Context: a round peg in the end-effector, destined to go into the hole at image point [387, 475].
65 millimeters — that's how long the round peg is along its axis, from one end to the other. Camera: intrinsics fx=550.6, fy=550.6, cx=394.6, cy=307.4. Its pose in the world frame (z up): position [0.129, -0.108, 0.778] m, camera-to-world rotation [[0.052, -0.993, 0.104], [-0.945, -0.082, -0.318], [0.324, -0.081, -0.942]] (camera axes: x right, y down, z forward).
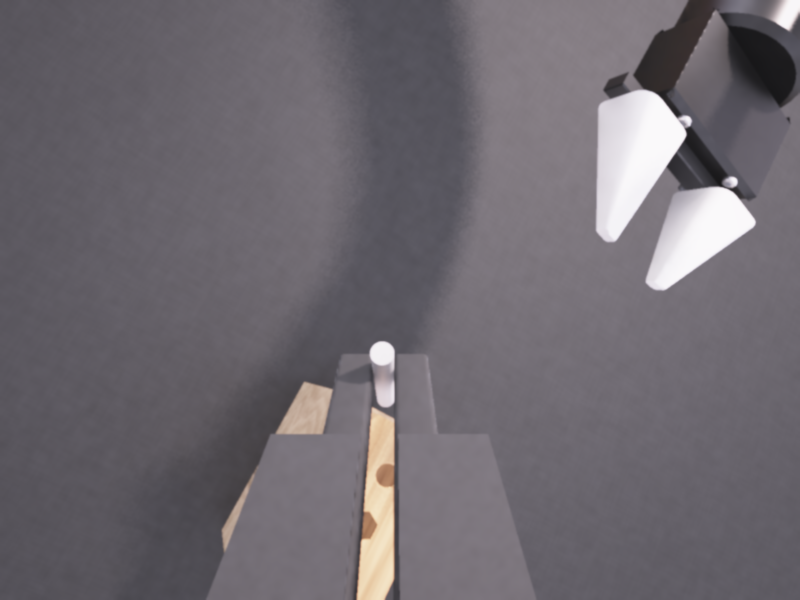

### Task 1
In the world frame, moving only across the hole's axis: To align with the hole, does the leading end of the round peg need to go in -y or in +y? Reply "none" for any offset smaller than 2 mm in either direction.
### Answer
none

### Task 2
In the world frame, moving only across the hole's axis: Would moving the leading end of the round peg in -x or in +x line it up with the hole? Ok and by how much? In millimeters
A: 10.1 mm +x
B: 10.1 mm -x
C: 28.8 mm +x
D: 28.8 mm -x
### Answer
D

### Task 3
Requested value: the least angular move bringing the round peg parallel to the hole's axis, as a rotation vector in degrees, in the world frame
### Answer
[5, -8, 1]

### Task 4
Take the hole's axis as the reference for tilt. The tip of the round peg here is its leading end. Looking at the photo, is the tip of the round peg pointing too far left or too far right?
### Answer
It's pointing too far right.

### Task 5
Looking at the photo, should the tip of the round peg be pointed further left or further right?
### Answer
It should be pointed further left.

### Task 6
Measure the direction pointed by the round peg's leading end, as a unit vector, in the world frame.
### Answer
[-0.25, -0.33, -0.91]

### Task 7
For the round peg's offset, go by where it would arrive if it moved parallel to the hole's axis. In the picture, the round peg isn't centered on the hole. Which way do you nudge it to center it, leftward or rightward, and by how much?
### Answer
Rightward, 0.9 mm

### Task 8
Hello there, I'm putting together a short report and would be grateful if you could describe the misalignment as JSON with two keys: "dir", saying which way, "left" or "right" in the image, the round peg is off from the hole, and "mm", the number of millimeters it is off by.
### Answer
{"dir": "left", "mm": 0.9}

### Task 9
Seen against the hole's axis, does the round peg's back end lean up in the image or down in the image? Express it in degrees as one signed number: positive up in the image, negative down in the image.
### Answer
8

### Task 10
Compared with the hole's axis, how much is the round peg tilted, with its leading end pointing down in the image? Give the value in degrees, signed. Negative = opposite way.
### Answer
8

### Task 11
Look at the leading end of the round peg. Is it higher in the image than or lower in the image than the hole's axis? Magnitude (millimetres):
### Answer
higher, 29.1 mm

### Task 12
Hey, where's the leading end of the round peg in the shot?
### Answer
(385, 398)

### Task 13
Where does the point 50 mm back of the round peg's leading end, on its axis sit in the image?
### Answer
(383, 366)

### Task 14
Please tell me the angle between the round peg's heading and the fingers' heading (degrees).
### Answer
40°

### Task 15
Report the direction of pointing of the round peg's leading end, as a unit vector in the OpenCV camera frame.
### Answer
[0.00, 0.35, 0.94]

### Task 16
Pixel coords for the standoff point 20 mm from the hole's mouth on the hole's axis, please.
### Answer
(391, 480)

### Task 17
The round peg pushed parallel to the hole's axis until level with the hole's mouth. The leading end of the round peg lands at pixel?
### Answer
(385, 398)

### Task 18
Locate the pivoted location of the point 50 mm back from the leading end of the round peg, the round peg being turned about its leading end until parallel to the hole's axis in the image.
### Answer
(398, 389)
